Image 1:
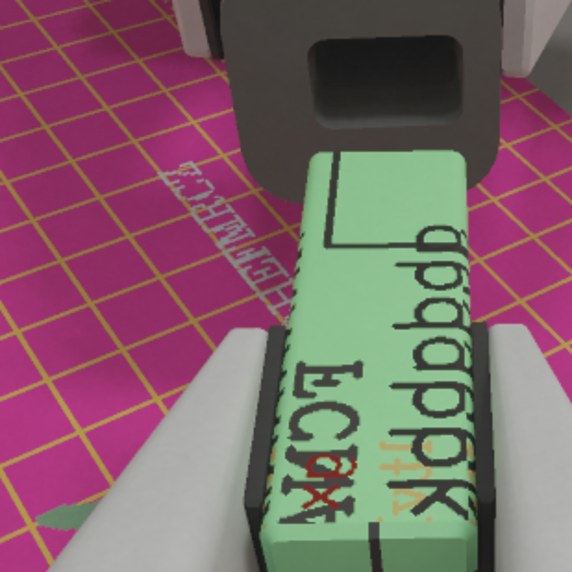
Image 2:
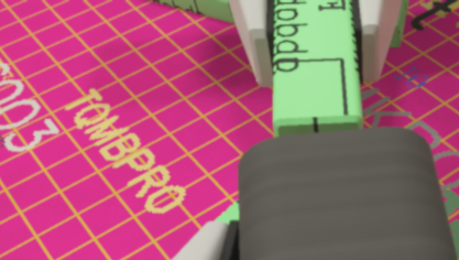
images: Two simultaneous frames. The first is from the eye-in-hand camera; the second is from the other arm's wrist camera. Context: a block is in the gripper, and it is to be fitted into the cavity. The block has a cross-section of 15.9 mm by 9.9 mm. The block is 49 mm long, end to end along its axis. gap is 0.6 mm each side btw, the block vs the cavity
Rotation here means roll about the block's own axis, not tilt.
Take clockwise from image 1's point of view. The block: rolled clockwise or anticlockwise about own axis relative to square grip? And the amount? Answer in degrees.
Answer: 0°
